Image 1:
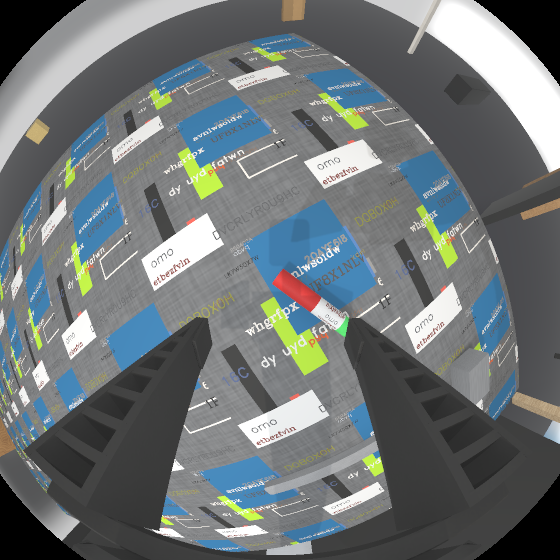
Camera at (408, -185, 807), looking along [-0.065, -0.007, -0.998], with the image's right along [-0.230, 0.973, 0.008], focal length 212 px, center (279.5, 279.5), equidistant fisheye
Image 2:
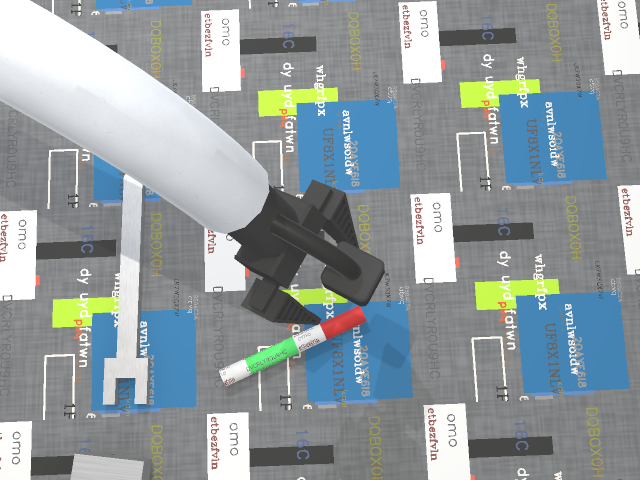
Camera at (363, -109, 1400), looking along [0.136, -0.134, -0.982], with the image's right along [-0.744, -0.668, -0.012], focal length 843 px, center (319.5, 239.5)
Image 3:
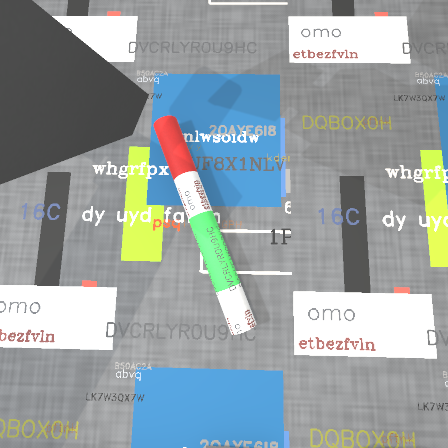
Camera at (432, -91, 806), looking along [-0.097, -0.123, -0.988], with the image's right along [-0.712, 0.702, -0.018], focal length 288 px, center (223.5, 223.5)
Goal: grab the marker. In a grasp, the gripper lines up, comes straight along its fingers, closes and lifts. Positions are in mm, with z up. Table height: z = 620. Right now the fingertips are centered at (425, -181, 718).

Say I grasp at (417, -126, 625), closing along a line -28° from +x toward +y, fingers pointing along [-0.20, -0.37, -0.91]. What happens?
It's held firmly, and lifts cleanly.
